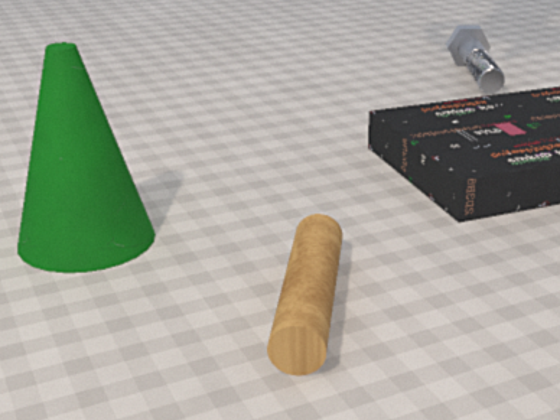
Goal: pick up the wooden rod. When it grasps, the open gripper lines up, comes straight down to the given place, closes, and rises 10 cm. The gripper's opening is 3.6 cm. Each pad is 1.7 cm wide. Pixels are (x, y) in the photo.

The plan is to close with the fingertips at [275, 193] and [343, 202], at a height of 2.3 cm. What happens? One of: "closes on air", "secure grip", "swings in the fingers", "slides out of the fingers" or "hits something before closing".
closes on air
